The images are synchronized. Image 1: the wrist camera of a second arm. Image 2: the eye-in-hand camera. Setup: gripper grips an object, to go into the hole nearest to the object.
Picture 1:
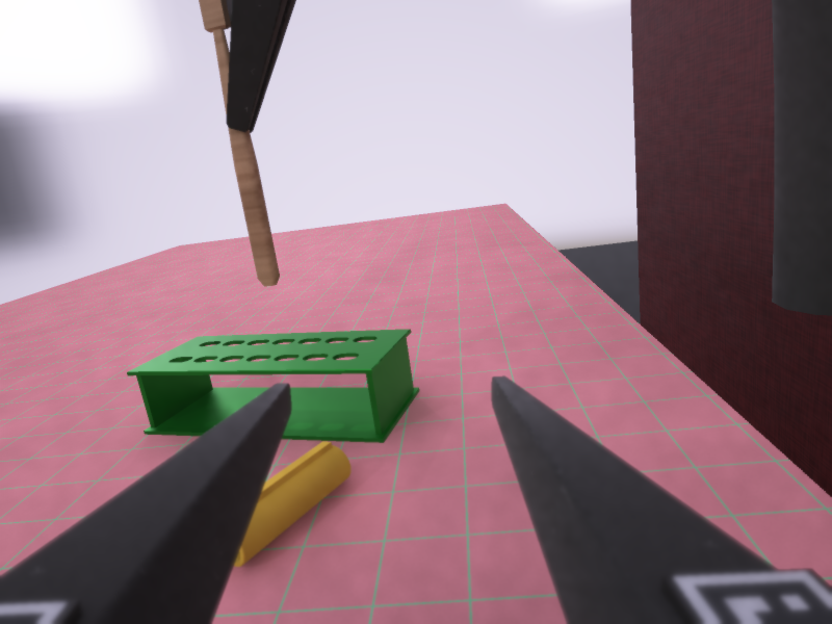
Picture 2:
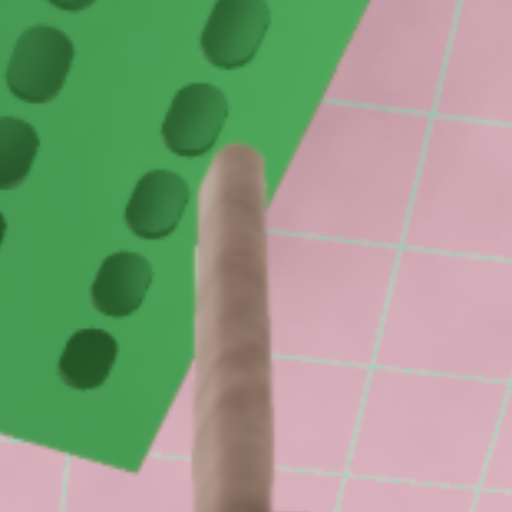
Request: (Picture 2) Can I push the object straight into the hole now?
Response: Yes. It's lined up and straight, so slide it straight in.
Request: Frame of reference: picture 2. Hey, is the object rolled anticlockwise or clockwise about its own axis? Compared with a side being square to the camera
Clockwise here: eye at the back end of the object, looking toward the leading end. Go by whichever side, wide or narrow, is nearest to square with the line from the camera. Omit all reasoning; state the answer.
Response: clockwise
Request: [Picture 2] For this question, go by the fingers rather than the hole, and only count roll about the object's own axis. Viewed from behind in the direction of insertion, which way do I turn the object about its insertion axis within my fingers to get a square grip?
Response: Anticlockwise
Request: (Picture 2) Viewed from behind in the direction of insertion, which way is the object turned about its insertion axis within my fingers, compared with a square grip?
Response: Clockwise
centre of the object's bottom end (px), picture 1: (270, 285)
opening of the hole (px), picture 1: (286, 357)
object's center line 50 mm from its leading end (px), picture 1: (249, 182)
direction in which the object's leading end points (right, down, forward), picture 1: [0.13, 0.96, 0.26]
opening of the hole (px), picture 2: (235, 29)
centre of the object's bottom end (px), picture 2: (231, 165)
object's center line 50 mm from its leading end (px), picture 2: (232, 404)
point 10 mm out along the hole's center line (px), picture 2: (235, 61)
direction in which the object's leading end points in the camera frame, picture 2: [-0.04, -0.58, 0.82]
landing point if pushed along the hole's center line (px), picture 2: (230, 33)
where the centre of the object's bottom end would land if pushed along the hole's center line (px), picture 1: (285, 357)
